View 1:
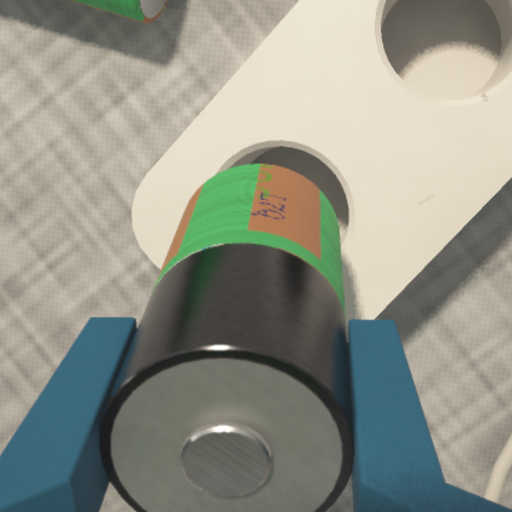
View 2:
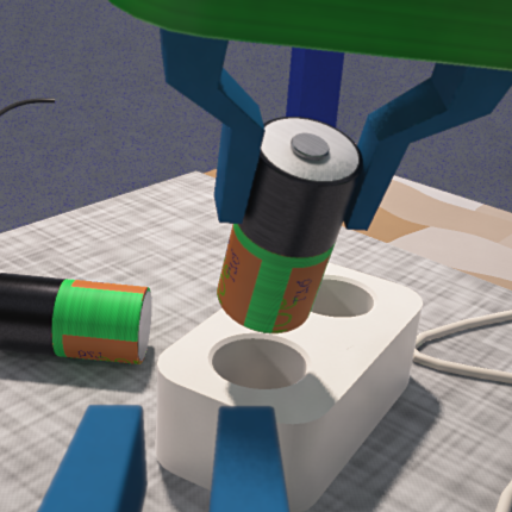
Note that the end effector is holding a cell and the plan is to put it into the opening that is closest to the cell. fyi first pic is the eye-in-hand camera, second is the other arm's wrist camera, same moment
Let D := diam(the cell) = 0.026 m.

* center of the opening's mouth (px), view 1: (278, 216)
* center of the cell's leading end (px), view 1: (260, 237)
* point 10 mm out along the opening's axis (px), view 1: (271, 223)
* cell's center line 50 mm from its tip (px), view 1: (226, 455)
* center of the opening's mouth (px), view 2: (259, 359)
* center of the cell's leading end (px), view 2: (264, 298)
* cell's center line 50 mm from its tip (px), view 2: (309, 148)
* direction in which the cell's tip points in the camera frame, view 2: [-0.21, 0.70, 0.69]
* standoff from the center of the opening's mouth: 20 mm
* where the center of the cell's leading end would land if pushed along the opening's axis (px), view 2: (258, 361)
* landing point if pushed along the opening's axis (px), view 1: (276, 222)
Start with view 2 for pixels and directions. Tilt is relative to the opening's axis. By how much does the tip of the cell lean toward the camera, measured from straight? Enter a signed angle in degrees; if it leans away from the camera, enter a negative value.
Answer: -17°
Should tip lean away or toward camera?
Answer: toward
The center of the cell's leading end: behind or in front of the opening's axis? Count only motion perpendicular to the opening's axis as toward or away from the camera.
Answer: in front
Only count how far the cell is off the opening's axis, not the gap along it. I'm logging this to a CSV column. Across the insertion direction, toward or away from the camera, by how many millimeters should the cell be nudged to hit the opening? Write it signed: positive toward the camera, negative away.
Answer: -1
